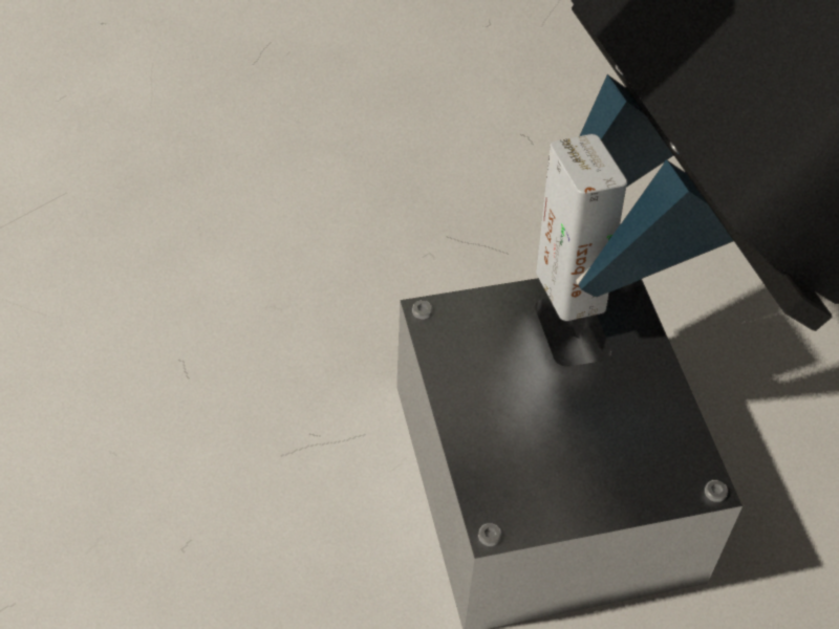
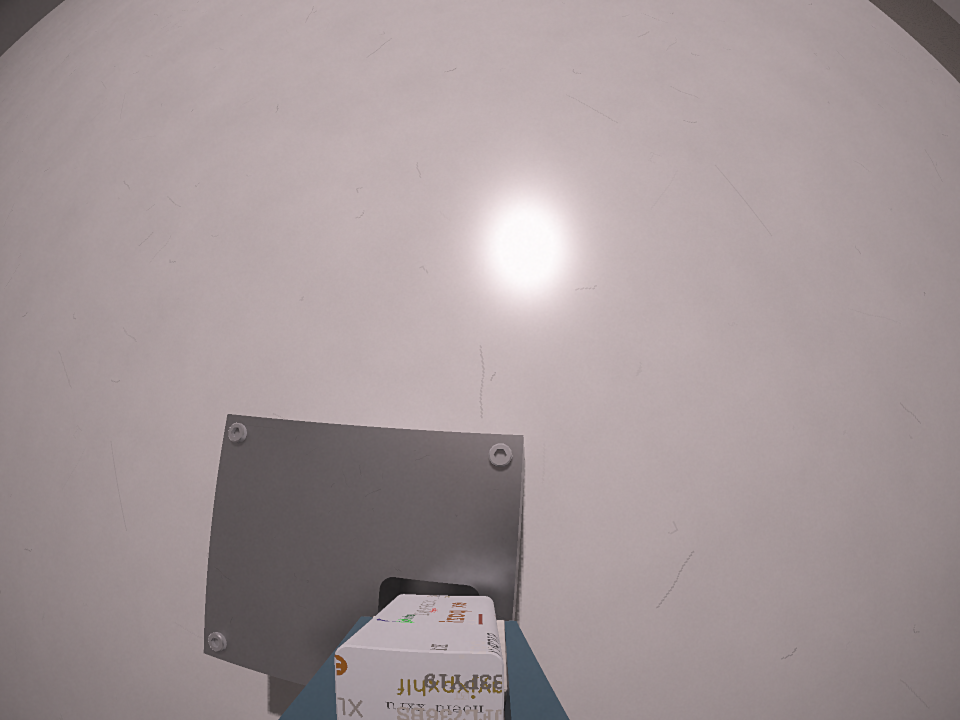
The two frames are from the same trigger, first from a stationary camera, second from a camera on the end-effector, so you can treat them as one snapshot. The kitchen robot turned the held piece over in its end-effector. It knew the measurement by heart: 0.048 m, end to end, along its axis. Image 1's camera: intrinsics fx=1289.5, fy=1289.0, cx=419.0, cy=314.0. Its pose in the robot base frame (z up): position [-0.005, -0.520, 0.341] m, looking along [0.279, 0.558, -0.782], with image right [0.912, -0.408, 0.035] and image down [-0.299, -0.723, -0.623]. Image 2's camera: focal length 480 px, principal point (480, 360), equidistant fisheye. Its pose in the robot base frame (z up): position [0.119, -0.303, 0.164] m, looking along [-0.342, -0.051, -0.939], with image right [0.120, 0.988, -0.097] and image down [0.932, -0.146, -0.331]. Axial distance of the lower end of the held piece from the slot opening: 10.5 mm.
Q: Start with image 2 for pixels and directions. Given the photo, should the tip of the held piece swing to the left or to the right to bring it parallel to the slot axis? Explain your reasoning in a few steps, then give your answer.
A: Tip at (444, 624)
30 mm back along its center line: (430, 661)
If it were straight, that would be at (413, 659)
The difference has a component of 17.3 px to the right
At about 5.95 px/mm, that's 17.3 / 5.95 = 2.9 mm
Its back end leans asin(2.9 / 30) = 6° that way, so its tip points to the left
Answer: Right
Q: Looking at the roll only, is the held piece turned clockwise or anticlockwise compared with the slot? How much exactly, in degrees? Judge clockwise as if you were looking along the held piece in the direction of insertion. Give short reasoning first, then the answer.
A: Across its tip, its midline runs from (395, 622) to (493, 625)
Matched to the slot, that would run from (395, 619) to (493, 628)
So it's rolled about 4° anticlockwise
Answer: 4 deg anticlockwise
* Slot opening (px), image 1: (572, 329)
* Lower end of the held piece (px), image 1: (570, 291)
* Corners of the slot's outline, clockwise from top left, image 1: (532, 300), (587, 291), (614, 358), (557, 368)
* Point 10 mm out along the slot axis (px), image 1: (577, 307)
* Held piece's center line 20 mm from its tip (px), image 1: (577, 240)
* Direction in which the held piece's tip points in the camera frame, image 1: [-0.01, 0.69, 0.72]
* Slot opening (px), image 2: (427, 614)
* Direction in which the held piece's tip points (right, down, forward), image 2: [0.00, 0.33, 0.95]
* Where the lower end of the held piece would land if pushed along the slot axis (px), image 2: (451, 616)
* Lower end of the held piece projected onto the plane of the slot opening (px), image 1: (566, 313)
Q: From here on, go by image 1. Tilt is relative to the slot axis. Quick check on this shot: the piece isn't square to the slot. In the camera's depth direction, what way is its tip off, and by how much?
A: Toward the camera, 5°
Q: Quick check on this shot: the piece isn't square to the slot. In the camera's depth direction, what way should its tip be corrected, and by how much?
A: Away from the camera, 5°
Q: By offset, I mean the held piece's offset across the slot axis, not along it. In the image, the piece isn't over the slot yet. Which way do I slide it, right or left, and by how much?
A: Right, 2.8 mm
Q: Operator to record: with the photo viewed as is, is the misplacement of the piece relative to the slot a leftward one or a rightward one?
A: Leftward
